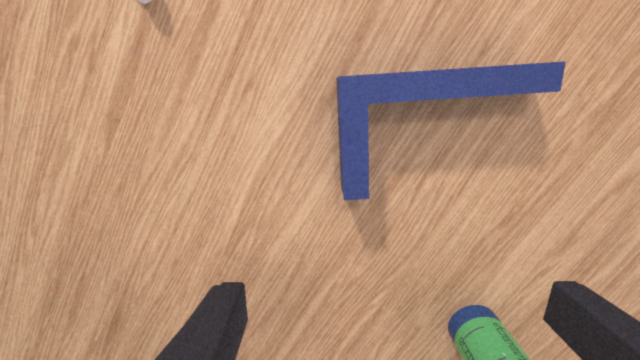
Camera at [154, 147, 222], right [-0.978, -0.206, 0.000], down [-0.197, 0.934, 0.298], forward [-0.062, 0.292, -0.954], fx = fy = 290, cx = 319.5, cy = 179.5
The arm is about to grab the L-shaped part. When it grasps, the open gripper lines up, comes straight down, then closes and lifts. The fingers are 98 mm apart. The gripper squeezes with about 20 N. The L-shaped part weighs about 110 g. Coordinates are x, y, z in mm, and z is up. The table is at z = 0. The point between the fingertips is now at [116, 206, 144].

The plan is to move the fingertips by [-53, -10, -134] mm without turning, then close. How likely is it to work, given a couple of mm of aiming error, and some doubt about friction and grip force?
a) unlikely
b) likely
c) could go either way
a
